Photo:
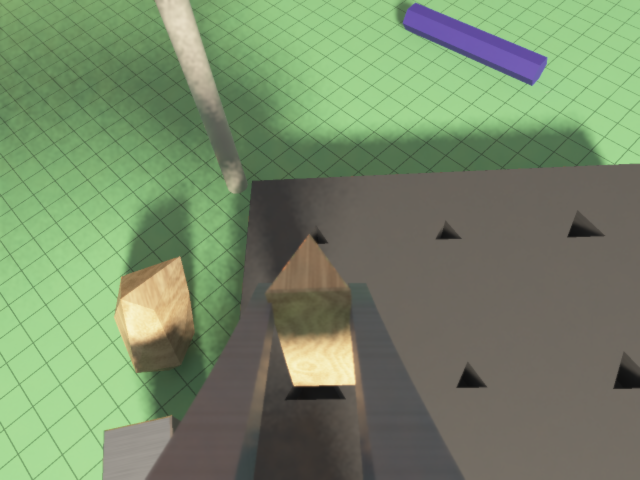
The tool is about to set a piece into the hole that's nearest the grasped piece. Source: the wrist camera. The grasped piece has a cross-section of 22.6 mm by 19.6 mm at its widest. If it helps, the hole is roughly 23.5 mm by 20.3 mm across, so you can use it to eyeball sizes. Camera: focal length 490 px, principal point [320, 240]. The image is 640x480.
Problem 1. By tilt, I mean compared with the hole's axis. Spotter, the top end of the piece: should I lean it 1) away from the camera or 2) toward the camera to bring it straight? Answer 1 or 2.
2
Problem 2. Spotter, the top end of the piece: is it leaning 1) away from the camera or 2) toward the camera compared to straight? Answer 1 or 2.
1
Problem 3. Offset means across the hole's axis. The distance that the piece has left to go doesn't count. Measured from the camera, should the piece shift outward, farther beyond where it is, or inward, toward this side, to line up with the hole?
Inward
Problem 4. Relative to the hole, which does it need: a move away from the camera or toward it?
toward
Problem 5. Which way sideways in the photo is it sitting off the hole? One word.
right
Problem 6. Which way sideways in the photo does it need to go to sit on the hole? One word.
left
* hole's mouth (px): [315, 381]
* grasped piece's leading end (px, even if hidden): [325, 368]
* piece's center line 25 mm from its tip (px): [319, 337]
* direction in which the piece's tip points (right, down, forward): [0.08, 0.62, 0.78]
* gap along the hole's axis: 10.1 mm
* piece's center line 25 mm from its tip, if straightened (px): [320, 346]
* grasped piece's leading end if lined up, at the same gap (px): [312, 374]
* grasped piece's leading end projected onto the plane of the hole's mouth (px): [326, 376]
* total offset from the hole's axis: 5.0 mm
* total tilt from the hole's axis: 7°
